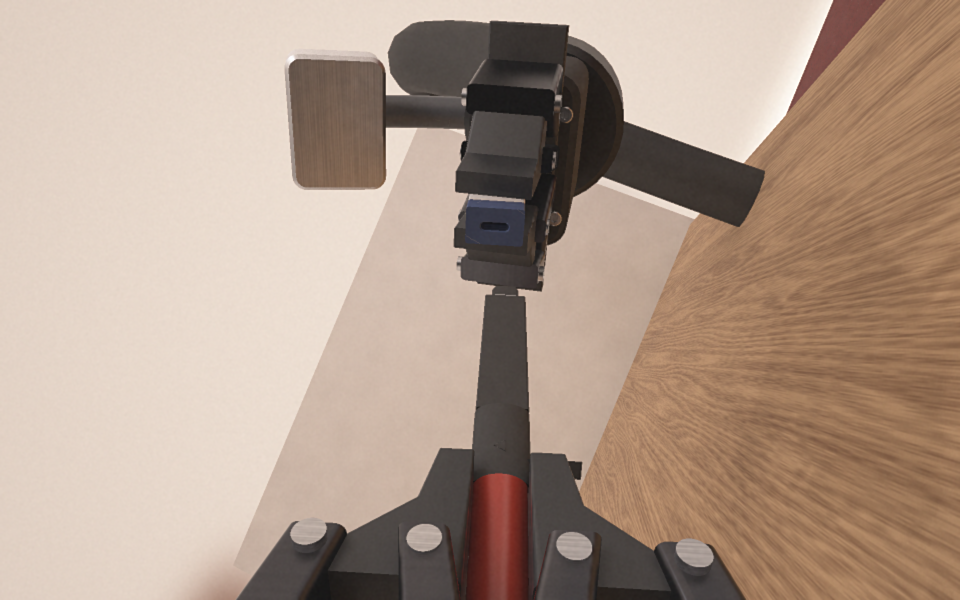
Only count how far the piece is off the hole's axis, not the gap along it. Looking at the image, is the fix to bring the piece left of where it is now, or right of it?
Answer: The fix is to bring it left.

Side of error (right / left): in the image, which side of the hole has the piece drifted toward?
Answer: Right

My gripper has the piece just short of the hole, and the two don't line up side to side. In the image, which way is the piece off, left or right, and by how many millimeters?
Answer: Right, 4 mm

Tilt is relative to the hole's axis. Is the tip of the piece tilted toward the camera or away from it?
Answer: toward

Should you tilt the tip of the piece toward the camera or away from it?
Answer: away

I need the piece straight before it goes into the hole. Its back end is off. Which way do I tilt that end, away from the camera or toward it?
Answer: Toward the camera.

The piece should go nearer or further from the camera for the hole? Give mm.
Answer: Nearer, 9 mm.
